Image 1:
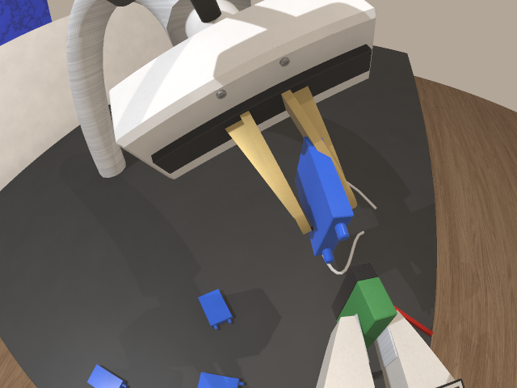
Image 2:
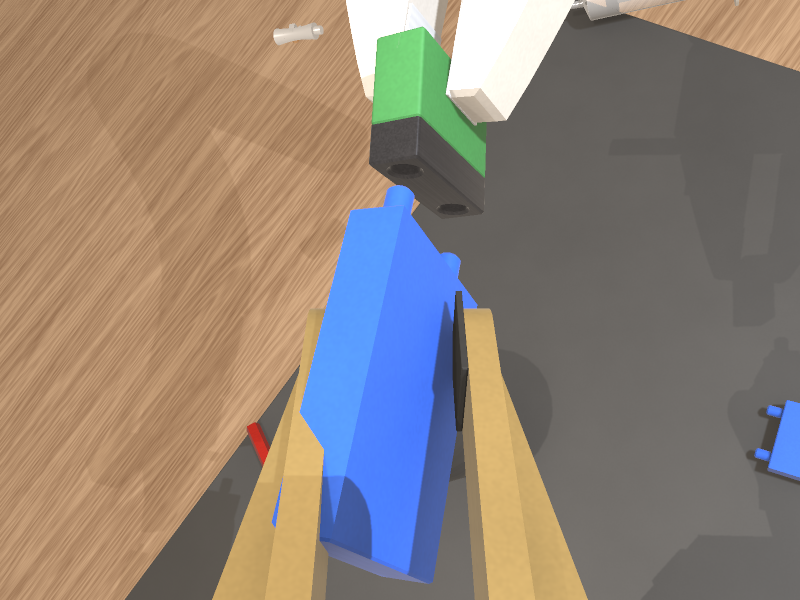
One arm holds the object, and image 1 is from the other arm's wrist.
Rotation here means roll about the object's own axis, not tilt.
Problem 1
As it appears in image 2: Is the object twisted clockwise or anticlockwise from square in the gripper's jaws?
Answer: anticlockwise
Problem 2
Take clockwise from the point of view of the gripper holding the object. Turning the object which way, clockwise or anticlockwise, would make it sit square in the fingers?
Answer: clockwise
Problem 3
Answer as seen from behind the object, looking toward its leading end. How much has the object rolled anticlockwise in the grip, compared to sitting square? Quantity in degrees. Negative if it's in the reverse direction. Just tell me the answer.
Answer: 25
